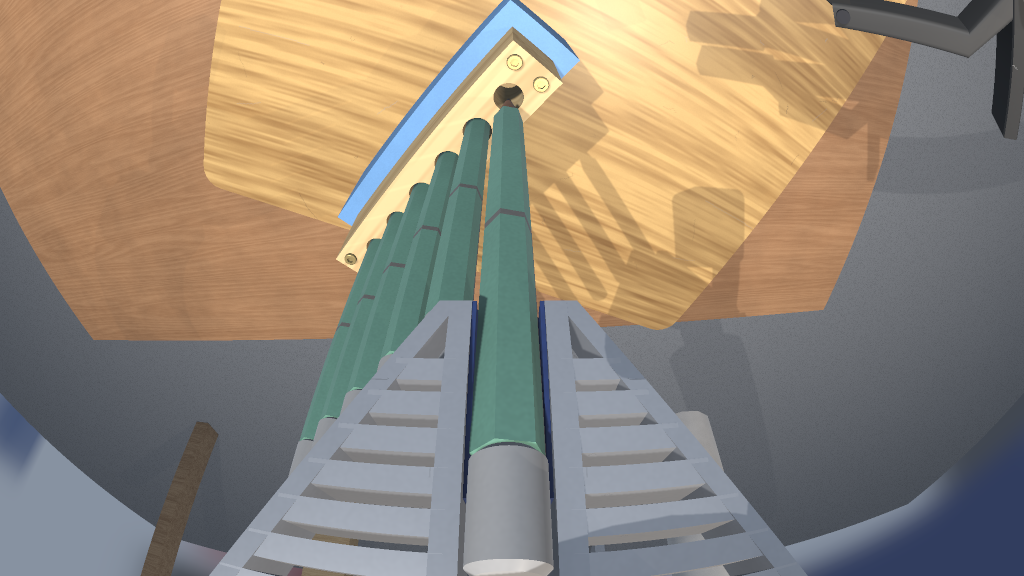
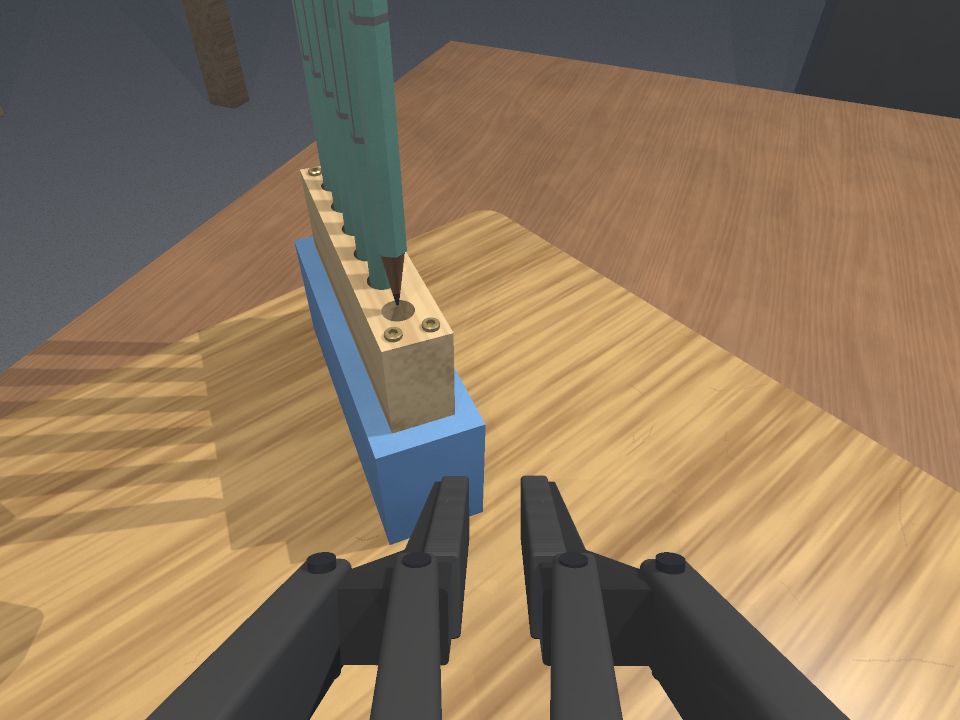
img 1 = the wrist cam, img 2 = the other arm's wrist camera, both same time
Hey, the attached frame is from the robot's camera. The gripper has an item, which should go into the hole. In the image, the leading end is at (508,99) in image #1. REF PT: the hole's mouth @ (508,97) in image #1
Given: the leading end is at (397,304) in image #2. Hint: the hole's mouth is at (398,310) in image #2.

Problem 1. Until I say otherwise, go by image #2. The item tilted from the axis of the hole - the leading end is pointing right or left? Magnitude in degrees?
0°
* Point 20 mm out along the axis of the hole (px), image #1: (508,114)
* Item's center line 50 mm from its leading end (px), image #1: (508,155)
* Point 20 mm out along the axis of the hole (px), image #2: (393,259)
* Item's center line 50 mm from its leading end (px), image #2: (383,158)
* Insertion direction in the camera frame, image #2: [-0.02, 0.72, 0.70]
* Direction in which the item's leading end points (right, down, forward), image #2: [-0.02, 0.72, 0.70]
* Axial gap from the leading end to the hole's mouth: 2.4 mm
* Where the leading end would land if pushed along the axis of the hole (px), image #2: (398,310)
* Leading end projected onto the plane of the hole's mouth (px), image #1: (508,97)
